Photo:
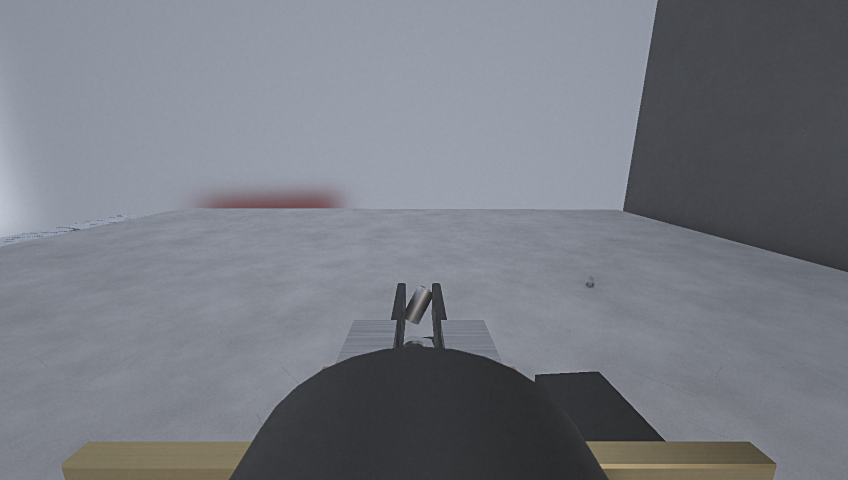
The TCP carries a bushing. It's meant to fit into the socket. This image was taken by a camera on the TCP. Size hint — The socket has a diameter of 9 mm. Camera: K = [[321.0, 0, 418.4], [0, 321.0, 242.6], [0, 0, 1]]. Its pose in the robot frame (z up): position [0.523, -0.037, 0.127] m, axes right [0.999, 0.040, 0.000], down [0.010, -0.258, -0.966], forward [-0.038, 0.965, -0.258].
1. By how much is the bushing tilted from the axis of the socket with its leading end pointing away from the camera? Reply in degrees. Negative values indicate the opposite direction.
-17
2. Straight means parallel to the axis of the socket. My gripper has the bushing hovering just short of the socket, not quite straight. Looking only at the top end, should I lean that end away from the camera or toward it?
Toward the camera.
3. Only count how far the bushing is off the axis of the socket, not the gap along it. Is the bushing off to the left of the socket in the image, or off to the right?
It's off to the left.
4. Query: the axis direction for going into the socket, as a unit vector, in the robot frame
[0.00, 0.00, -1.00]
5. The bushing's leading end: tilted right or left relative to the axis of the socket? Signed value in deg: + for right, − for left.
-28
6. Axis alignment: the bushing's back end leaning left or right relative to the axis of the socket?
Right
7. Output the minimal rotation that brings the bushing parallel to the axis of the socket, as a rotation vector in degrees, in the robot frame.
[17, -27, 0]
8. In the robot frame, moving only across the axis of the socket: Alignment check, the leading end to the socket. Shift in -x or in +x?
+x
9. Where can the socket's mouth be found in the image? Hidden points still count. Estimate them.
(414, 346)
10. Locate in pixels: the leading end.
(410, 319)
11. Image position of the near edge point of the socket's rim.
(415, 352)
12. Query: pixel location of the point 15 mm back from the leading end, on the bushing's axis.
(425, 291)
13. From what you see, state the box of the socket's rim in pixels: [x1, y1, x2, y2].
[405, 341, 424, 352]
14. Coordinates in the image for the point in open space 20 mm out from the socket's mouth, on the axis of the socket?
(414, 308)
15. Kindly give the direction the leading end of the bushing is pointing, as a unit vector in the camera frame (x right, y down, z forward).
[-0.46, 0.88, -0.04]
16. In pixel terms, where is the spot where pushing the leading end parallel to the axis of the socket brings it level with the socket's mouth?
(410, 345)
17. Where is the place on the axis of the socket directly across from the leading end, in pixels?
(414, 320)
